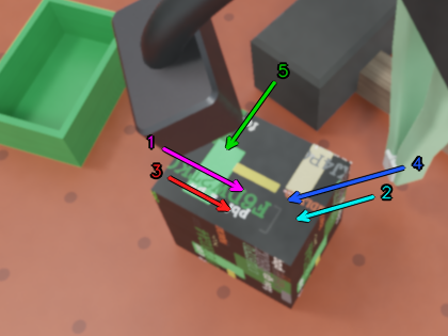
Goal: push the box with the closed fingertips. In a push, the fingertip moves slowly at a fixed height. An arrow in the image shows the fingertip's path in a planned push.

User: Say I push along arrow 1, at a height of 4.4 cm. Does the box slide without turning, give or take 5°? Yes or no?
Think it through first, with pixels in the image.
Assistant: The push goes from (164, 149) to (241, 189).
In the image, it goes mostly right.
The center of mass is at (256, 207). Projected to the push's height, it's at (255, 199).
The push's line passes through the center of mass.
Pushing right, through the center of mass, slides it with almost no turn.
Answer: Yes
